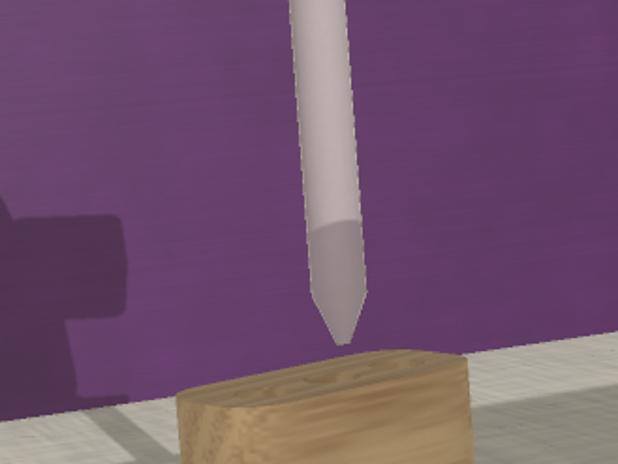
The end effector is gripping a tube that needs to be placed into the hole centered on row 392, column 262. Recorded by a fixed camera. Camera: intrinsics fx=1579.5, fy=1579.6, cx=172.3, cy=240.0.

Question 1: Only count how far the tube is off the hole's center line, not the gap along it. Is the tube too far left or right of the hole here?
right
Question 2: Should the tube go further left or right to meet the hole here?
left
